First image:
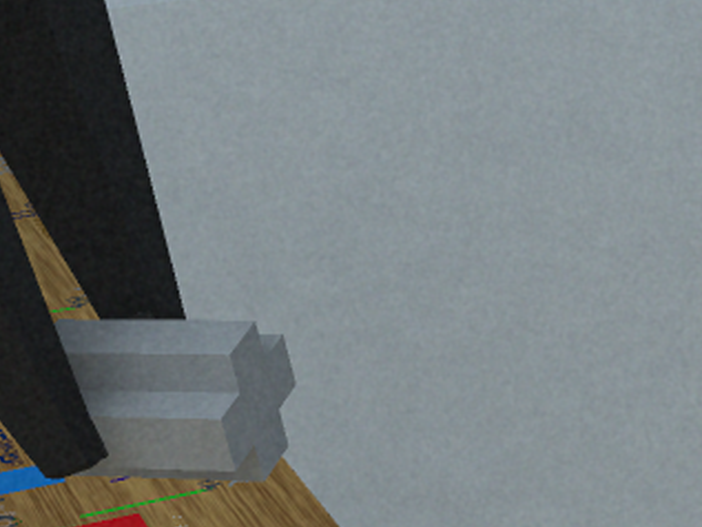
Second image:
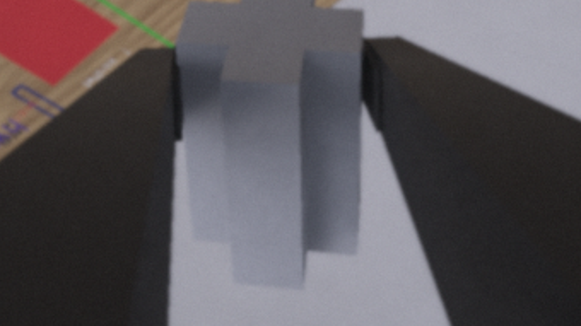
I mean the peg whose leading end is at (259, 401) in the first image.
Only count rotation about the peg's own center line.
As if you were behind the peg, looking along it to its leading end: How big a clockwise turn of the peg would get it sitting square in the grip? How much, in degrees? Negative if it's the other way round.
-11
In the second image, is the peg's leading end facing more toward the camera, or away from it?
Away
